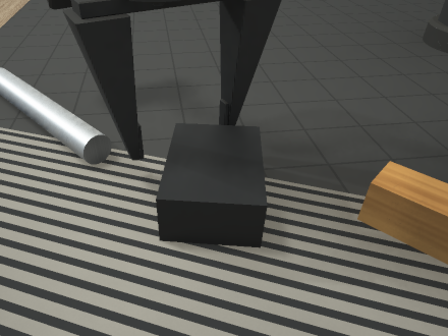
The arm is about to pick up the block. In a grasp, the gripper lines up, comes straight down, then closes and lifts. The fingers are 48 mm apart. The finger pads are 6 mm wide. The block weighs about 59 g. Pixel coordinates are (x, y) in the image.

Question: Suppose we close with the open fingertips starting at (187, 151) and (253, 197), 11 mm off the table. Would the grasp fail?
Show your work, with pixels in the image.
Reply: Way in: a finger hits the block at (262, 175).
Answer: Yes.
